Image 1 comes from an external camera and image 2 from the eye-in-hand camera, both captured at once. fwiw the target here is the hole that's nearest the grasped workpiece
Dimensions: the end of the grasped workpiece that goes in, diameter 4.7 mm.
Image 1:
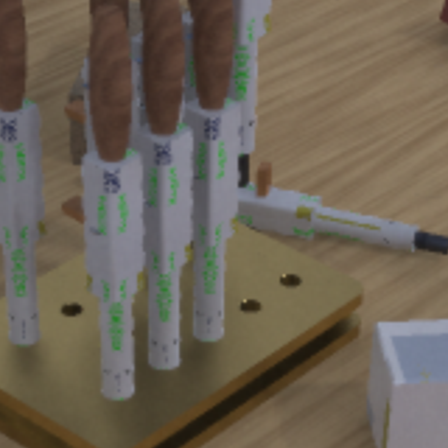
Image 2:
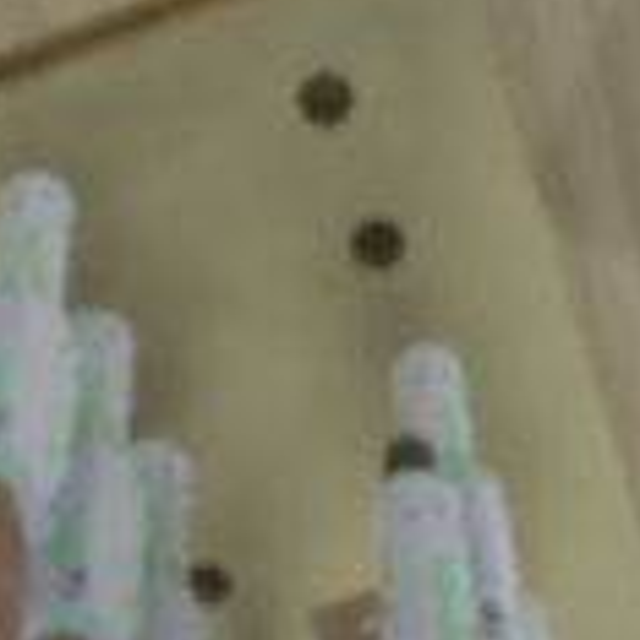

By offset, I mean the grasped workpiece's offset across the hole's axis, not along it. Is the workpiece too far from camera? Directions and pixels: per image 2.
Yes
